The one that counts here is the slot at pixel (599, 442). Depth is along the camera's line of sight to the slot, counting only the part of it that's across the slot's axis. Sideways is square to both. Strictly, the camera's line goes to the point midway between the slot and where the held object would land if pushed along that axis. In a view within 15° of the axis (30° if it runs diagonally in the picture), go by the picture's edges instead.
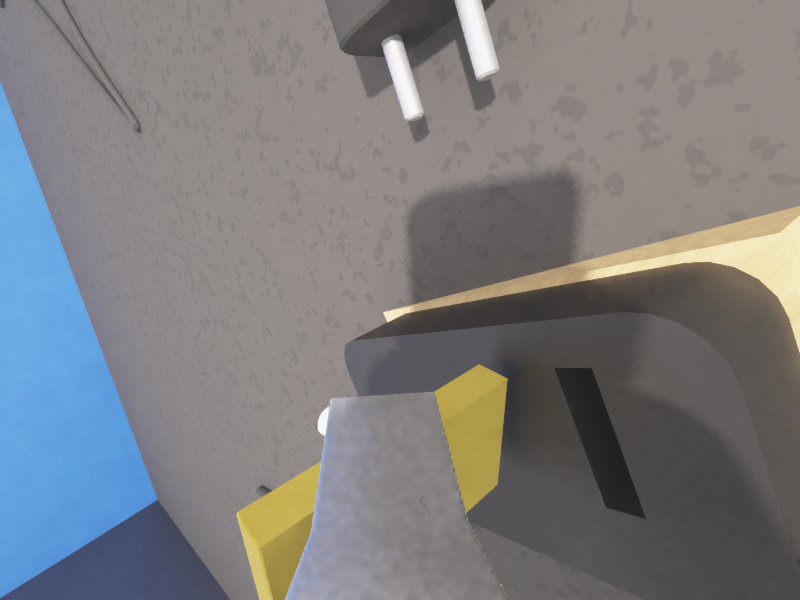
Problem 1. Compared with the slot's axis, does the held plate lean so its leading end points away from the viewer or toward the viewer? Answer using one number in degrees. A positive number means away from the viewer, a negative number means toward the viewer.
4

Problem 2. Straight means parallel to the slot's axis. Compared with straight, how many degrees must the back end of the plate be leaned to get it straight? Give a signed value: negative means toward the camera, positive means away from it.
+4°

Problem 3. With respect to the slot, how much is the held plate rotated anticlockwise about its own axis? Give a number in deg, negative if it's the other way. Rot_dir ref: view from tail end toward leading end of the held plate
-27

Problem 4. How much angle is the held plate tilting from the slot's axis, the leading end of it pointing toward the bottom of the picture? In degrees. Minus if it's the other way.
1

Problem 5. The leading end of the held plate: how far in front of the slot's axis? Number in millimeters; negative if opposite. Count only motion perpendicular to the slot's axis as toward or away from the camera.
-14.2

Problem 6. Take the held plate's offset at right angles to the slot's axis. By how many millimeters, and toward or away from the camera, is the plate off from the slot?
14.2 mm away from the camera.
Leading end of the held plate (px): [489, 426]
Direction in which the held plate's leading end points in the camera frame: [0.75, -0.30, 0.59]
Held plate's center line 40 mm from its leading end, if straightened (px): [298, 581]
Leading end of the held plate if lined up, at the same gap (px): [587, 455]
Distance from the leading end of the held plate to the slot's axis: 19.4 mm
